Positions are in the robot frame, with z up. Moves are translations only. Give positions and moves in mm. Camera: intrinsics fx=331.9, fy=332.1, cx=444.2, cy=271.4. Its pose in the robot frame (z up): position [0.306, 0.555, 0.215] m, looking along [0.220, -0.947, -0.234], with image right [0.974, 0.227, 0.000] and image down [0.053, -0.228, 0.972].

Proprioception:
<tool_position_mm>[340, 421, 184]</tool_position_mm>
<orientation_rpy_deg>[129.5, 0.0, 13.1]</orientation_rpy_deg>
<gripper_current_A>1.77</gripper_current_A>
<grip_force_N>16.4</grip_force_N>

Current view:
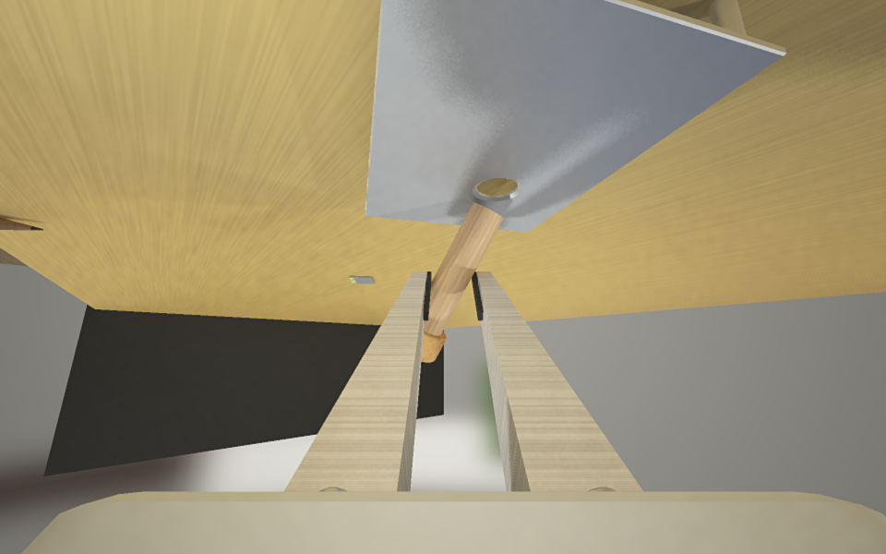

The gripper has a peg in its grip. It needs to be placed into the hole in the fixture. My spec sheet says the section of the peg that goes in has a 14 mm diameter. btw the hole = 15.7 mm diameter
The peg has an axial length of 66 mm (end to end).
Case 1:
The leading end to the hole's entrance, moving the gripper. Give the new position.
[340, 431, 180]
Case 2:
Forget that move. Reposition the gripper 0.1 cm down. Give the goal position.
[340, 421, 183]
